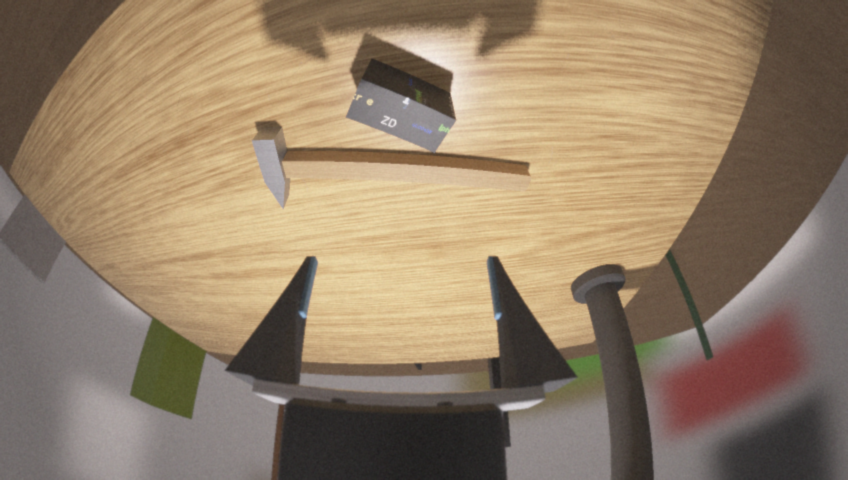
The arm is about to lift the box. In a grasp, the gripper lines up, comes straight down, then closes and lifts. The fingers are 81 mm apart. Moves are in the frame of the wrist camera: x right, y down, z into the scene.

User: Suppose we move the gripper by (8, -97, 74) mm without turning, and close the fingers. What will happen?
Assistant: It slips out as the fingers close.
